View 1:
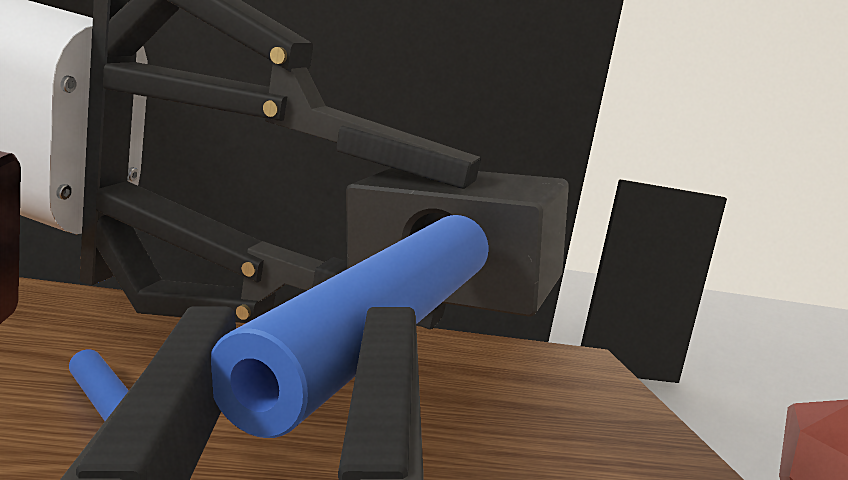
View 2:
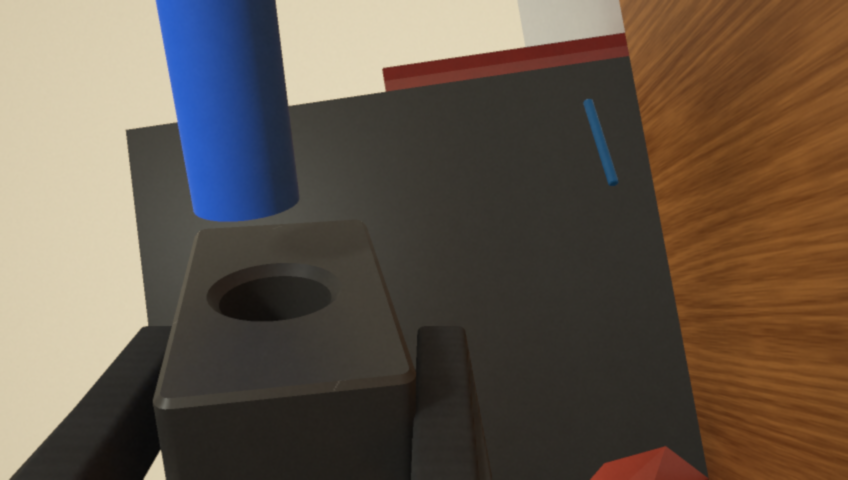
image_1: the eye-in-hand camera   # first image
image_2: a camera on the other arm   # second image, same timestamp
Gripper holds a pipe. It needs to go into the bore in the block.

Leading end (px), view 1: (457, 246)
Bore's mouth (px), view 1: (435, 244)
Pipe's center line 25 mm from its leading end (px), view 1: (421, 271)
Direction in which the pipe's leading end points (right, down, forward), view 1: [0.34, -0.21, 0.92]
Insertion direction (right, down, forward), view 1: [0.36, -0.26, 0.90]
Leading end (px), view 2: (247, 203)
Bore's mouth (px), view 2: (275, 289)
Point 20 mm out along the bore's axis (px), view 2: (264, 160)
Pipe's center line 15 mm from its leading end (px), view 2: (232, 107)
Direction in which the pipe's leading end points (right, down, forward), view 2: [0.05, 0.92, 0.38]
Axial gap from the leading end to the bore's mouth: 0.011 m
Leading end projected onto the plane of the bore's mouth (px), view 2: (253, 264)
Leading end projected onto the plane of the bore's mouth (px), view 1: (470, 236)
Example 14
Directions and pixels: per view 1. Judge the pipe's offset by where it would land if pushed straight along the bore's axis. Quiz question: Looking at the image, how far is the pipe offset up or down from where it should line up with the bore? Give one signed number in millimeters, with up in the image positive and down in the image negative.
+3 mm
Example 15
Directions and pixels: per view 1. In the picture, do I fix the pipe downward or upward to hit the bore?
Fix it downward in the picture.
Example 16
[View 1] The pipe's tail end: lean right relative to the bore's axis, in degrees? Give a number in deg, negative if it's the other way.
1
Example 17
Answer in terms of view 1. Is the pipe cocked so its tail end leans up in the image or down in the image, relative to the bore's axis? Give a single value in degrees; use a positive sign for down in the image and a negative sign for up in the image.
-3
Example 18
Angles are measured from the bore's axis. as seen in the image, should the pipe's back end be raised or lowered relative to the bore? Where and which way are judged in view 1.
it should be lowered.
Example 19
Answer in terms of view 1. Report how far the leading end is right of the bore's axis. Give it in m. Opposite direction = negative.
0.010
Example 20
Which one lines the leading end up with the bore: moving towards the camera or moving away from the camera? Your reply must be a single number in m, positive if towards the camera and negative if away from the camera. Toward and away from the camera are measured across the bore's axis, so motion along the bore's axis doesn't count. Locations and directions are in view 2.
0.010
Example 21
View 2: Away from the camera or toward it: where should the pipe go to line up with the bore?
Toward it
